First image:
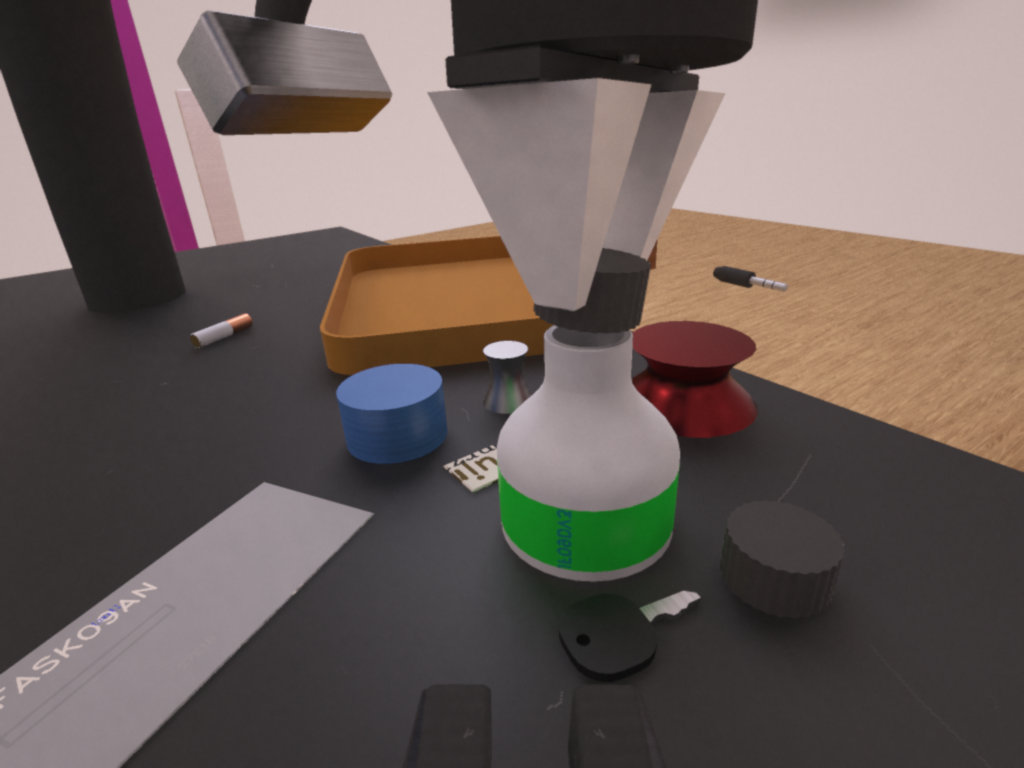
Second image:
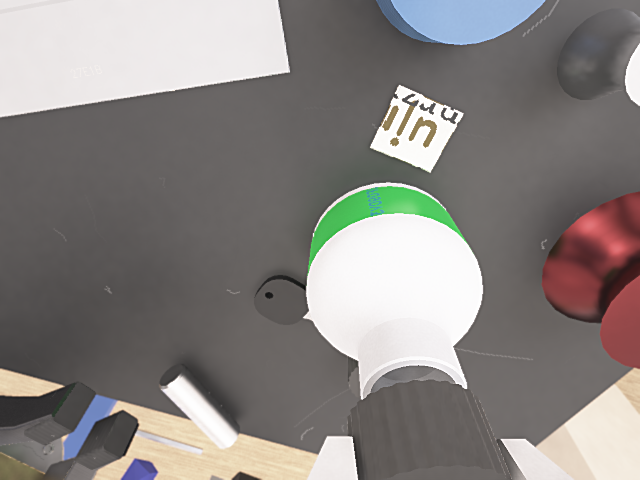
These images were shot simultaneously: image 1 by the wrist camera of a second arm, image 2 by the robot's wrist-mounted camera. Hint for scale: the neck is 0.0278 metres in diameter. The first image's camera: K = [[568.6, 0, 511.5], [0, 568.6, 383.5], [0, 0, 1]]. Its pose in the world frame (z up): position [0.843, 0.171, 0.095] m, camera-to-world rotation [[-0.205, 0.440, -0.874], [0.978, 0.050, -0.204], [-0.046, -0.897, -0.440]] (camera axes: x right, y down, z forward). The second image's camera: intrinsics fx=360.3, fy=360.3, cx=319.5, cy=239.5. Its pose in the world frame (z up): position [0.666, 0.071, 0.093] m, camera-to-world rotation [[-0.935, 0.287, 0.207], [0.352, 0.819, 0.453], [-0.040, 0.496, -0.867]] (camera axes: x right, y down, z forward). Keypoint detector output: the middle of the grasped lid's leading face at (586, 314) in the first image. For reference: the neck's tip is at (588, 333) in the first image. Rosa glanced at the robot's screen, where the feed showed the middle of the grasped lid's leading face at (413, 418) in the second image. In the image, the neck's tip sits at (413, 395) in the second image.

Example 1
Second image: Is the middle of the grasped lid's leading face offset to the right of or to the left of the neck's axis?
Left

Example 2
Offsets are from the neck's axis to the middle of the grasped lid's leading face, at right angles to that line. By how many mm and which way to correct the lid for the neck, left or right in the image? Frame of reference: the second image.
1.3 mm right

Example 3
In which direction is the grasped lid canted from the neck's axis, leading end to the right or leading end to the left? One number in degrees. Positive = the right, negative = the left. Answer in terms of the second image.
-2

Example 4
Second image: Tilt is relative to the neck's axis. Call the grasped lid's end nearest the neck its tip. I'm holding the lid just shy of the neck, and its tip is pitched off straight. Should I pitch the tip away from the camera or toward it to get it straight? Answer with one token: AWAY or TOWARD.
AWAY

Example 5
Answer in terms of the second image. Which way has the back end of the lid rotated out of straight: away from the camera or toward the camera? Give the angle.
Away from the camera, 6°
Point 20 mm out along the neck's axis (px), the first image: (588, 271)
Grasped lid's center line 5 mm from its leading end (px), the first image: (588, 298)
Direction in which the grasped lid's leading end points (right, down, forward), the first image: [-0.07, 0.90, 0.43]
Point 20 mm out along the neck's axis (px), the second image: (430, 475)
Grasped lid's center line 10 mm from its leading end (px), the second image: (423, 462)
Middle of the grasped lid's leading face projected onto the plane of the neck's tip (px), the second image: (408, 395)
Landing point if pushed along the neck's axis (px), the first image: (586, 334)

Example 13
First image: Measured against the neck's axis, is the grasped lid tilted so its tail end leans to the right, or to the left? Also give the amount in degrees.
Right, 7°
